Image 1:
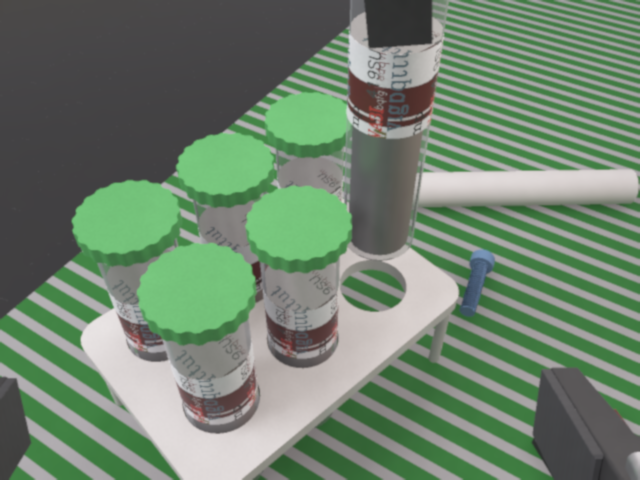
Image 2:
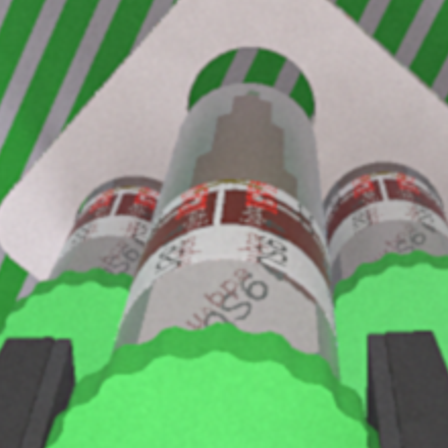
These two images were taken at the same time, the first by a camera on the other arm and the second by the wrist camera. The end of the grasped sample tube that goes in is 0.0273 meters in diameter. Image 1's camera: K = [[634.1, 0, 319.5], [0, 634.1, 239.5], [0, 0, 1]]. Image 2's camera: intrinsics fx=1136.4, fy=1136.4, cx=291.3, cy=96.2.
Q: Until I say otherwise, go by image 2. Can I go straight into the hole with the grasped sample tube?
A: Yes. It's lined up and straight, so slide it straight in.
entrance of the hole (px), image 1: (373, 284)
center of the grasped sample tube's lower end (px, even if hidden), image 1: (377, 236)
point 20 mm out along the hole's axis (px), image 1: (376, 253)
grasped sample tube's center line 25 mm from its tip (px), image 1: (381, 188)
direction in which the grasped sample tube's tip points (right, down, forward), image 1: [0.00, 0.69, 0.73]
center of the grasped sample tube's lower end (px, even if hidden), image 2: (246, 149)
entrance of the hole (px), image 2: (251, 109)
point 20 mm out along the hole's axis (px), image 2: (248, 135)
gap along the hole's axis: 29.7 mm
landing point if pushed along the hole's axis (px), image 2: (250, 109)
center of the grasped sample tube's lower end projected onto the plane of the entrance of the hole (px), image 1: (372, 284)

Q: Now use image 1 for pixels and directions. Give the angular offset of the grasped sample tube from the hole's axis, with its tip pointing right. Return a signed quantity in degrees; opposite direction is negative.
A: 0
